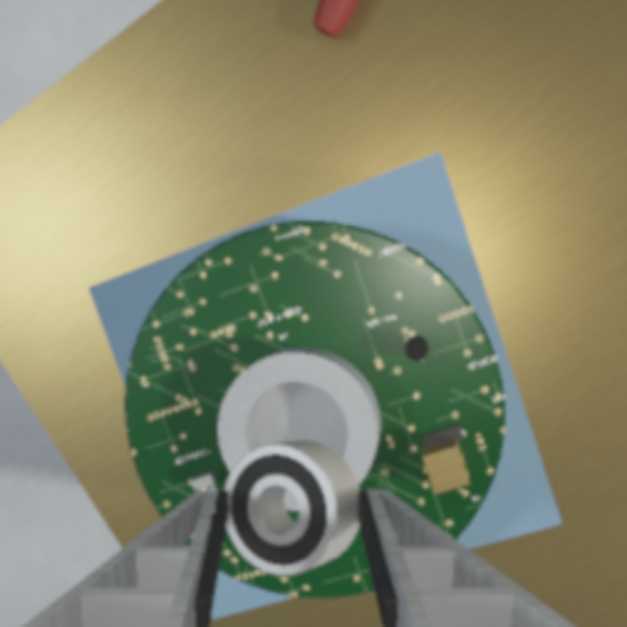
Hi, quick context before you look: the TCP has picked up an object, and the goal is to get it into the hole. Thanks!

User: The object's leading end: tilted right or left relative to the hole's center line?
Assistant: Right

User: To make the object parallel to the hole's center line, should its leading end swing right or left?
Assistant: Left

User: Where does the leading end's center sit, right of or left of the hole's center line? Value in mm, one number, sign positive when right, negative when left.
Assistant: 6.7

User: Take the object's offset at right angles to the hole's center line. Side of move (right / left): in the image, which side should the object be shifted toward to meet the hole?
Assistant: Left

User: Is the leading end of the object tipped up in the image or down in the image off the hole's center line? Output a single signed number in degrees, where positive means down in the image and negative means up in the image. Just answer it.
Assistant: 7

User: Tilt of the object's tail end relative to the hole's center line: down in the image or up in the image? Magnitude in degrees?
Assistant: 7 deg up

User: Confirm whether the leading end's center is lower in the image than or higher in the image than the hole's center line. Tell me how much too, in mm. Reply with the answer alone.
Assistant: 4.9 mm lower

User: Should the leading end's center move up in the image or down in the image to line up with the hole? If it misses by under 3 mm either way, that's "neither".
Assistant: Up

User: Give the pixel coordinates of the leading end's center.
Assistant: x=304, y=502

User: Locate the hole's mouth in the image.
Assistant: x=296, y=433

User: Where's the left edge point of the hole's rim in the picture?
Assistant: x=245, y=431

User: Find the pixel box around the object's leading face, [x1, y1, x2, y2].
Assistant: [252, 440, 361, 563]

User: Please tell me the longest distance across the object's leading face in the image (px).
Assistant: 125

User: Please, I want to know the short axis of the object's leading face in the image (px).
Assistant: 108

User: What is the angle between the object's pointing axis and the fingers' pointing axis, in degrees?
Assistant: 31

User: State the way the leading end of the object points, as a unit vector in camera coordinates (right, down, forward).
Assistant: [0.49, -0.03, 0.87]

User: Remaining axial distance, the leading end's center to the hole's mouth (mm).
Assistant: 32.4 mm

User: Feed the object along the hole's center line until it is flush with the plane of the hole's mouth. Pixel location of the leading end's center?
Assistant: x=328, y=457

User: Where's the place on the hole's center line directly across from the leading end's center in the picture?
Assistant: x=265, y=472

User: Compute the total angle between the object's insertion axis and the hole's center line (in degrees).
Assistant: 21

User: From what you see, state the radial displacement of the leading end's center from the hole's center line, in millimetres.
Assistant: 8.3
